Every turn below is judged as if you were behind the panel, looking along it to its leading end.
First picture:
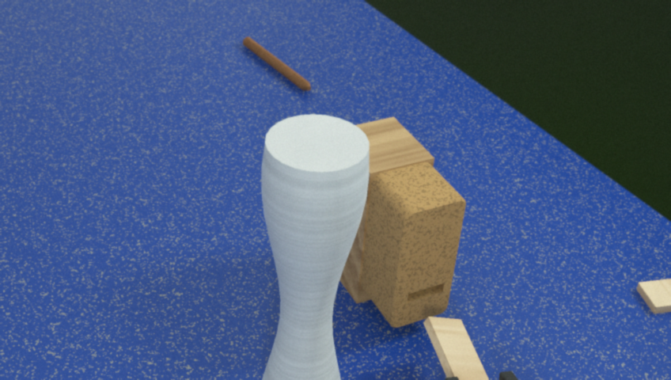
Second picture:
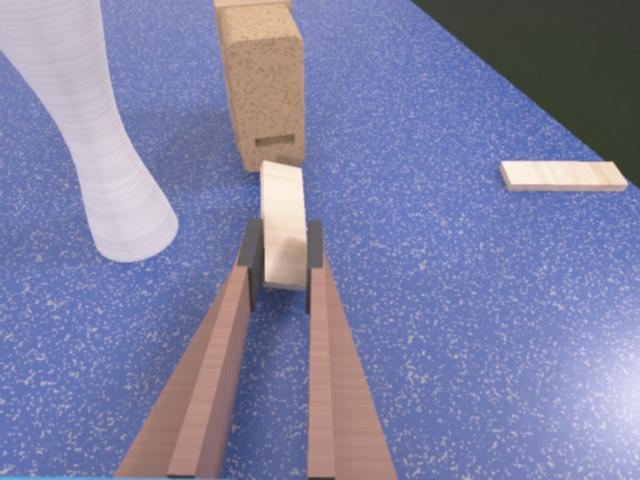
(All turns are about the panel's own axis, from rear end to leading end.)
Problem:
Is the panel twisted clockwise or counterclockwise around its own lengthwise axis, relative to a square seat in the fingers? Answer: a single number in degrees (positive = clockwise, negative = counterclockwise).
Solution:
21
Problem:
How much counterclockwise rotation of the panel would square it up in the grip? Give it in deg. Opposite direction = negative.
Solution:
21
